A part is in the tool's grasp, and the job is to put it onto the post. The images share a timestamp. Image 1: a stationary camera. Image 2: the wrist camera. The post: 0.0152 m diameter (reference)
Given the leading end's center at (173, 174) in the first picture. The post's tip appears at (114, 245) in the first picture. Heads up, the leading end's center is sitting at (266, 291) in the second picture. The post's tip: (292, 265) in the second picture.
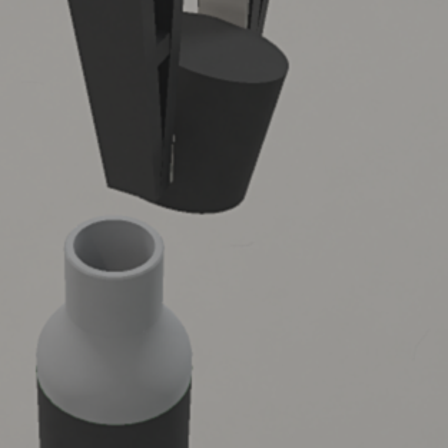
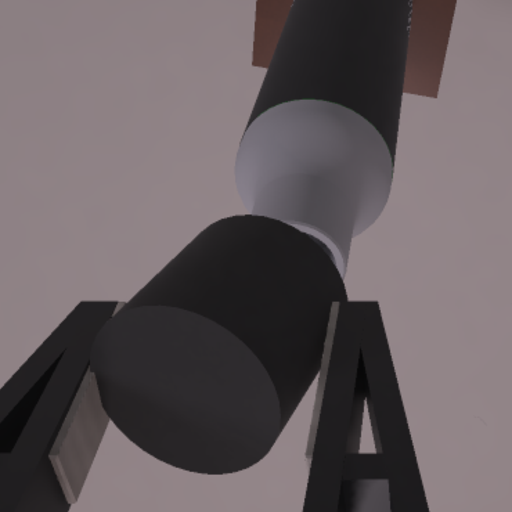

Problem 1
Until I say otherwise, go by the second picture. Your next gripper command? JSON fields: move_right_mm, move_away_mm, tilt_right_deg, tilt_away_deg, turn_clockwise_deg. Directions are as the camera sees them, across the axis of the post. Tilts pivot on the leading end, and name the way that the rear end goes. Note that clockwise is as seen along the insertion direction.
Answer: {"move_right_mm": 2.4, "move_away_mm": 9.4, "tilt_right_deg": 15, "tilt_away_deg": 5, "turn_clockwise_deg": 0}
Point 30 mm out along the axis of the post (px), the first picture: (114, 79)
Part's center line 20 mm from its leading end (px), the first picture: (212, 48)
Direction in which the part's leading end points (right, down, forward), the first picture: [-0.21, 0.86, 0.46]
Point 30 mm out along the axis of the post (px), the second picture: (253, 427)
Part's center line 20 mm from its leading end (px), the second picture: (186, 390)
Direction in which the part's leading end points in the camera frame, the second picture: [0.22, -0.45, 0.87]
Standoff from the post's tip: 1.71 cm
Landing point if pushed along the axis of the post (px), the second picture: (288, 209)
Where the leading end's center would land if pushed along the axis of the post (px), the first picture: (170, 266)
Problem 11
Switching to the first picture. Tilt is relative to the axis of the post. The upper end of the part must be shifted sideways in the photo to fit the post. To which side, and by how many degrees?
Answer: Left, 13.7°
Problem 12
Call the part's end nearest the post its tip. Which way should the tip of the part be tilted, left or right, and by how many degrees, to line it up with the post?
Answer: Right, 13.7 degrees
